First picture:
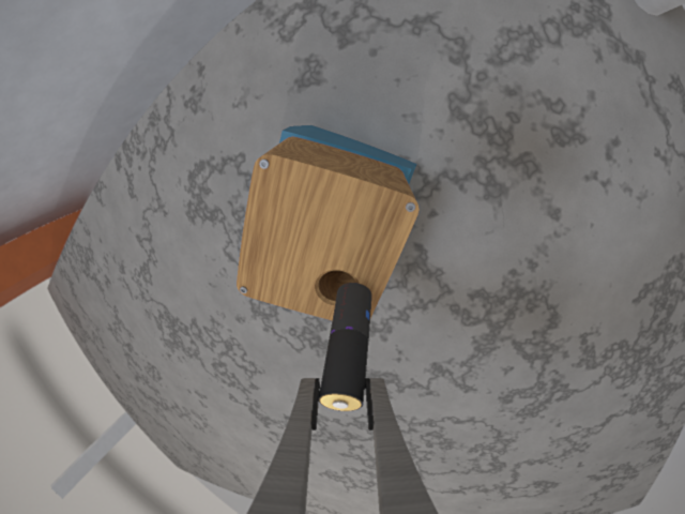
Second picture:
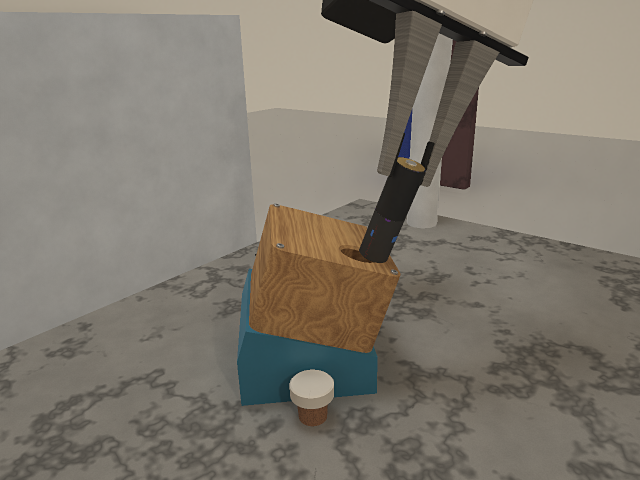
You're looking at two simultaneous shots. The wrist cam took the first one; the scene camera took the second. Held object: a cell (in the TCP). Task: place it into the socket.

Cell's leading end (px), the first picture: (354, 294)
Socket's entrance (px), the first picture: (337, 288)
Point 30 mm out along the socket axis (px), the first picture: (333, 322)
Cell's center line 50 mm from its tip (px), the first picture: (345, 366)
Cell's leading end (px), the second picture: (373, 254)
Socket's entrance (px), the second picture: (357, 253)
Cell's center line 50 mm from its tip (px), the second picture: (399, 191)
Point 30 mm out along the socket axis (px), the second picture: (371, 213)
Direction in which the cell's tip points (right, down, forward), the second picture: [-0.29, 0.83, 0.49]
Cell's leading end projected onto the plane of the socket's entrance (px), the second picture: (372, 256)
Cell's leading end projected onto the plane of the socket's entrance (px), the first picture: (354, 292)
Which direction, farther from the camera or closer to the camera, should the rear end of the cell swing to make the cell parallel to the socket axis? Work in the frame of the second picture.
Farther
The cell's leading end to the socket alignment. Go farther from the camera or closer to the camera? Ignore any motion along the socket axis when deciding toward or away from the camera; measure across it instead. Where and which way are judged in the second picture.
Closer
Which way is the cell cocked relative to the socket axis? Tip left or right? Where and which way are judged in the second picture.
Left
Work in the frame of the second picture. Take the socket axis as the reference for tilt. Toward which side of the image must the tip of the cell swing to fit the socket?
Right
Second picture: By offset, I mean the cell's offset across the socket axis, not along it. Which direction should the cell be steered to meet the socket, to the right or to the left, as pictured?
It should be steered to the left.
